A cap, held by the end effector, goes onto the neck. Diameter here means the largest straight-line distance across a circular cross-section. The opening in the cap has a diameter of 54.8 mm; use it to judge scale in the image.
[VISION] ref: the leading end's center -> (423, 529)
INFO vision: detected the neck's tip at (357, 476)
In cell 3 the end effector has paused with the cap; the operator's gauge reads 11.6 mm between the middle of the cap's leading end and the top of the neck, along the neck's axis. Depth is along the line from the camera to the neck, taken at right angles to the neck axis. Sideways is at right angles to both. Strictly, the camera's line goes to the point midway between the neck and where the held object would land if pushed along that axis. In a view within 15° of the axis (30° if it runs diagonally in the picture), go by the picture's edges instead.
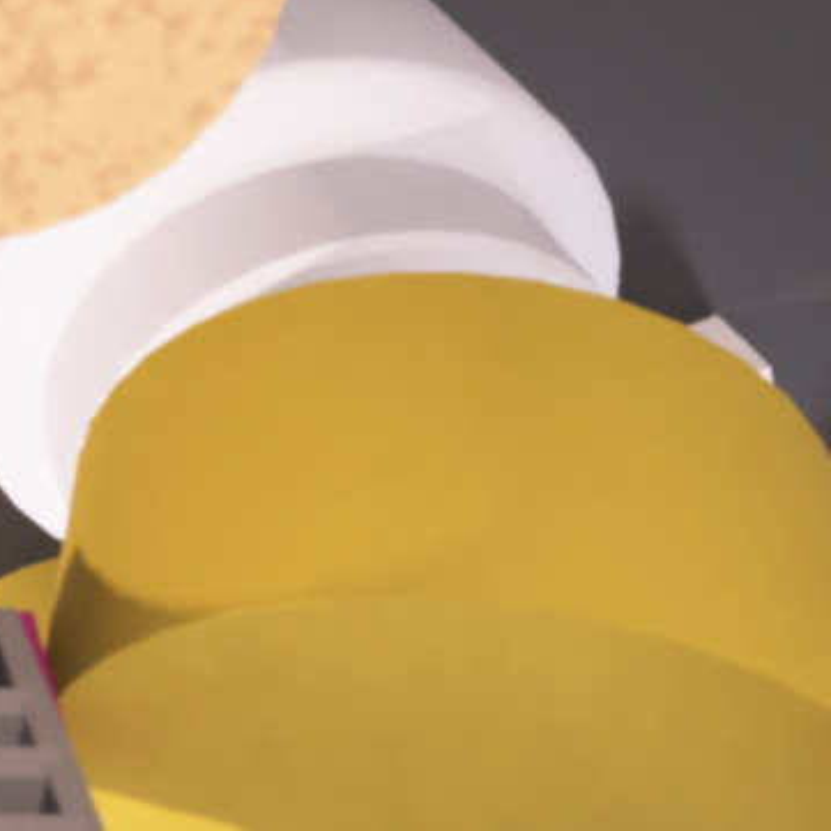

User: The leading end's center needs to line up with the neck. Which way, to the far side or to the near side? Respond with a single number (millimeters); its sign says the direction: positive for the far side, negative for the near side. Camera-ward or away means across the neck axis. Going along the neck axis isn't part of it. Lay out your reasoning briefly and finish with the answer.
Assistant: Leading end at (423, 529), neck at (357, 476)
Gap along the axis ≈ 11.6 mm
Pushed straight on, it lands at (369, 438)
Its miss has a component of 29.7 px to the near side
Scale that way ≈ 7.85 px/mm
Offset = 29.7 / 7.85 = 3.8 mm
Answer: +3.8

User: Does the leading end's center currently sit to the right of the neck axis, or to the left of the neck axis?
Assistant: Right

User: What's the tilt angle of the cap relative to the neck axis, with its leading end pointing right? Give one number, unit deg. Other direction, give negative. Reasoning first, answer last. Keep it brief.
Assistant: Leading end at (423, 529)
20 mm back along its center line: (437, 738)
If it were straight, that would be at (540, 725)
The difference has a component of 97.2 px left
At about 14.23 px/mm, that's 97.2 / 14.23 = 6.8 mm
Its tail end leans asin(6.8 / 20) = 20° that way, so its leading end points right
Answer: +20
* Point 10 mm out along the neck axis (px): (402, 555)
